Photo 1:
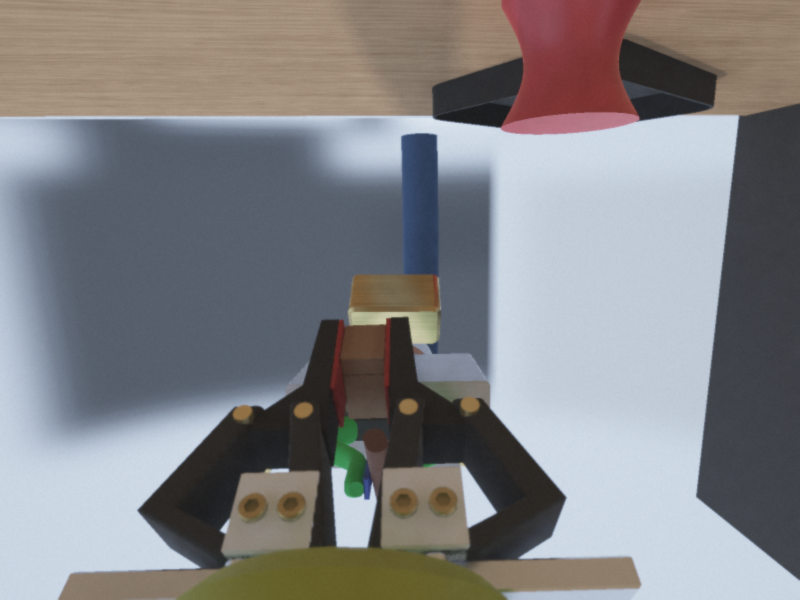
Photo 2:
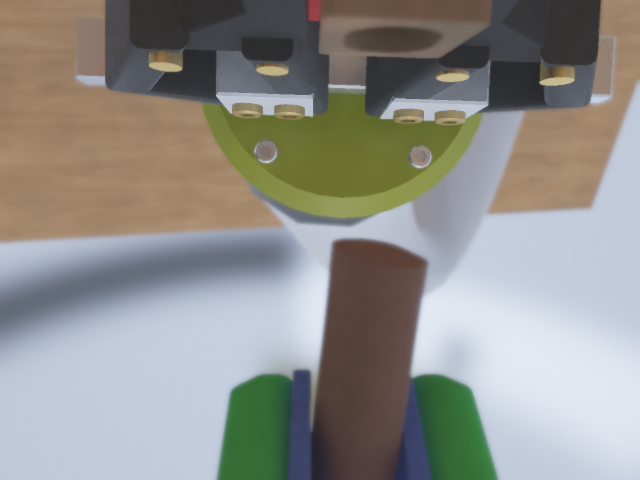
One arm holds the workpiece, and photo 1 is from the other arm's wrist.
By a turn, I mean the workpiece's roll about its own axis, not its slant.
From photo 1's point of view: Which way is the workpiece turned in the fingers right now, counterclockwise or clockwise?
counterclockwise
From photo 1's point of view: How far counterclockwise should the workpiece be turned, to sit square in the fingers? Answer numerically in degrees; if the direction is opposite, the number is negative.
-22
